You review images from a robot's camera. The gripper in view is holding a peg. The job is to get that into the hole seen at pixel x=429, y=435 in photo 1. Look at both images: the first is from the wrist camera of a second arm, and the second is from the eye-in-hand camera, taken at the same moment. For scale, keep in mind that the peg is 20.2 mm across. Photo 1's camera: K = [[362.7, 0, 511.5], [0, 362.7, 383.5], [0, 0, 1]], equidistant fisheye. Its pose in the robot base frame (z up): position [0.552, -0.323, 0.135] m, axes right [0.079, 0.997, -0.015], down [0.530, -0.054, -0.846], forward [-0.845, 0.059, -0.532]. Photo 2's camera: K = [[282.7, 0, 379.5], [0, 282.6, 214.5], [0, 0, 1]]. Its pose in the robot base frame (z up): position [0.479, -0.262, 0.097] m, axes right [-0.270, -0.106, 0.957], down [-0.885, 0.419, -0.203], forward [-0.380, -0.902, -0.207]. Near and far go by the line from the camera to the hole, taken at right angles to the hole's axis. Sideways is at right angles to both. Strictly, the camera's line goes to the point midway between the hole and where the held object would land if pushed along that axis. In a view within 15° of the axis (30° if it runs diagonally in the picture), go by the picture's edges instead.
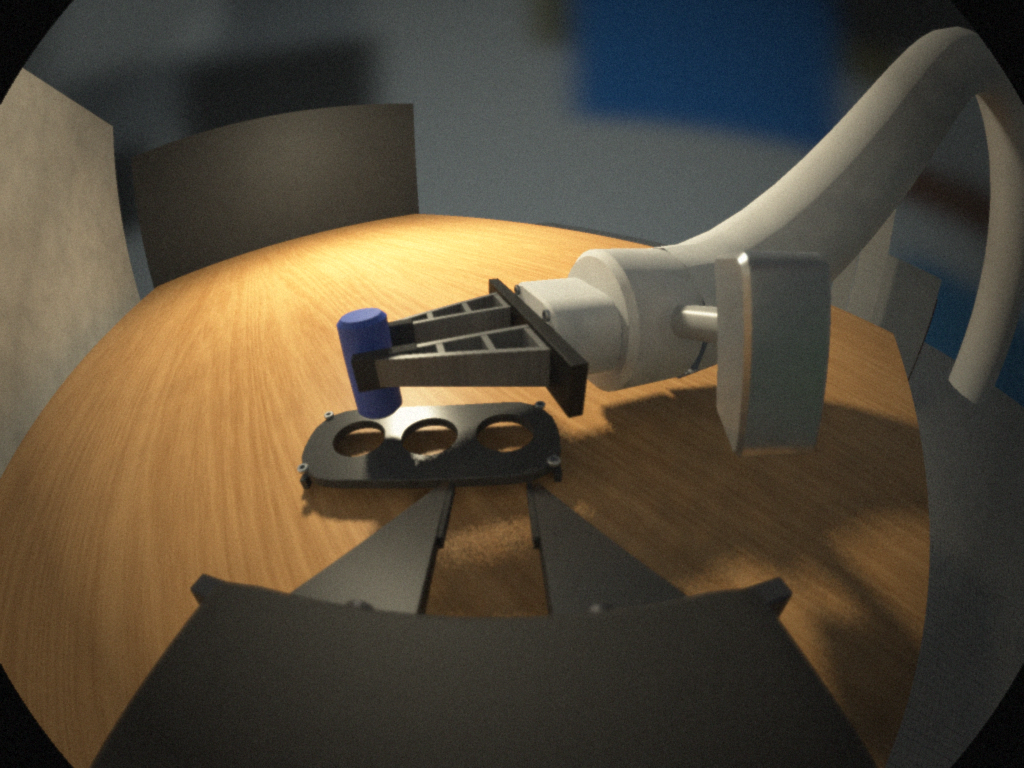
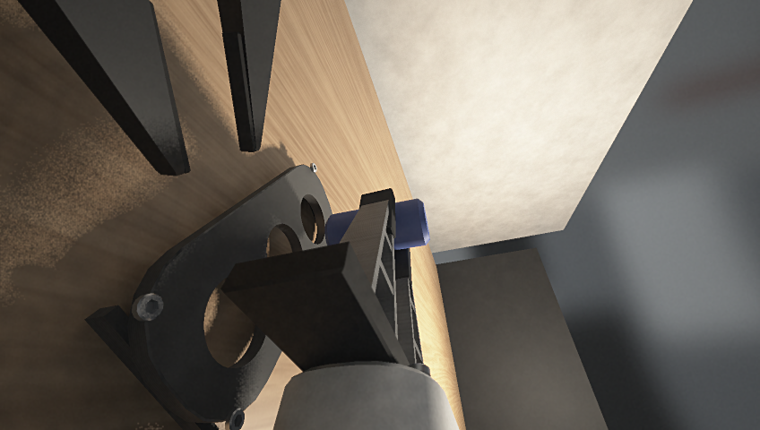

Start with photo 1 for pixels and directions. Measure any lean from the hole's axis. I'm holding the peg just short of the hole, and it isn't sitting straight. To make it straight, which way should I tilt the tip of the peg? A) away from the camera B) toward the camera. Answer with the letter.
A

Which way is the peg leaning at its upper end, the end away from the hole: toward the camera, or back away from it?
Back away from it

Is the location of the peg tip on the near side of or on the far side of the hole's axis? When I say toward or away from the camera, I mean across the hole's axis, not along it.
Far side

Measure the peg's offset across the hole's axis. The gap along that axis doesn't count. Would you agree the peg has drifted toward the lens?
No
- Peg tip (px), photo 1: [380, 408]
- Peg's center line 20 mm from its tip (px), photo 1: [371, 367]
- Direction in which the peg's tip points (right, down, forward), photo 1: [0.02, 0.86, 0.50]
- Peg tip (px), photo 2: [332, 236]
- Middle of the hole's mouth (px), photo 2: [287, 255]
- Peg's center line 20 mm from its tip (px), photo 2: [374, 229]
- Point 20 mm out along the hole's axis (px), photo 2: [335, 246]
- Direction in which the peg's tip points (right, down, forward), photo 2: [-0.97, 0.17, 0.19]
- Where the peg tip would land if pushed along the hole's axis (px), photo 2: [310, 241]
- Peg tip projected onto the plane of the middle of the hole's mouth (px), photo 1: [386, 428]

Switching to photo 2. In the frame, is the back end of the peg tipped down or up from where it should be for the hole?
down

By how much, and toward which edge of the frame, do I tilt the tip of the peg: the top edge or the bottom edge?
1.7° toward the bottom edge
